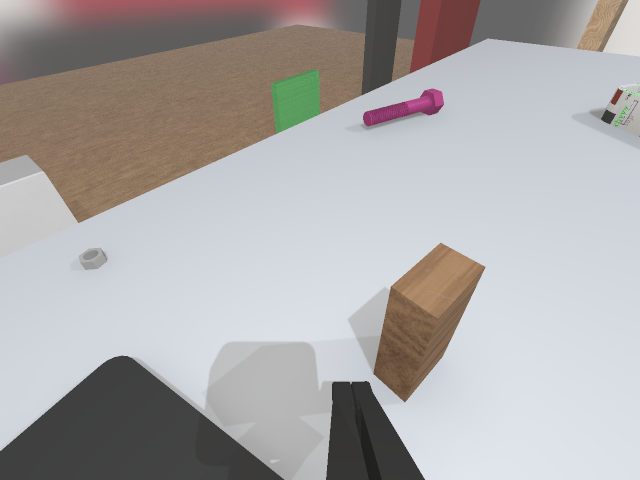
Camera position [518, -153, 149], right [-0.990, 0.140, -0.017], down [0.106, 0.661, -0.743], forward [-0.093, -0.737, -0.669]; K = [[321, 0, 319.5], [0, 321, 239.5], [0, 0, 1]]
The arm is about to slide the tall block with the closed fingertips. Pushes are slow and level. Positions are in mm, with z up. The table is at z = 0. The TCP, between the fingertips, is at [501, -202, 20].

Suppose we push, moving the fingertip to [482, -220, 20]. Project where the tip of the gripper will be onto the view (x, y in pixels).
[384, 350]

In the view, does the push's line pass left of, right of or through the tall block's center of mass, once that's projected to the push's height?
Left of it

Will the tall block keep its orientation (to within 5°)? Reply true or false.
false

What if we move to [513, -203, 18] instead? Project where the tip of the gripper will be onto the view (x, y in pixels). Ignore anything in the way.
[320, 403]
